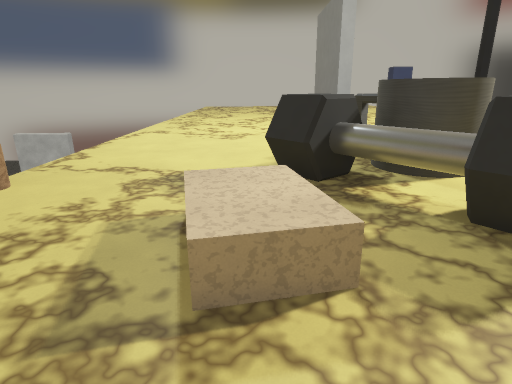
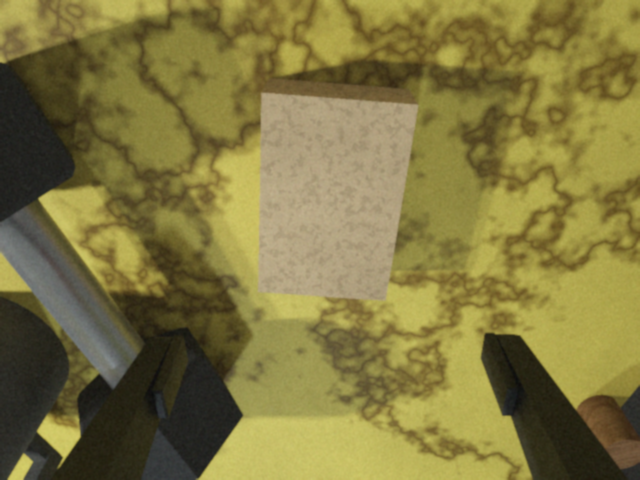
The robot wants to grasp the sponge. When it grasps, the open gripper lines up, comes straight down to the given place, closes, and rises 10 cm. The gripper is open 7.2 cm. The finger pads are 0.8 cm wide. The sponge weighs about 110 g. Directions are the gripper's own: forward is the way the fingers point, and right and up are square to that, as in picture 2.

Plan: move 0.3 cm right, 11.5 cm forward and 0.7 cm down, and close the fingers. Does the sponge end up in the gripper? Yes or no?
Yes
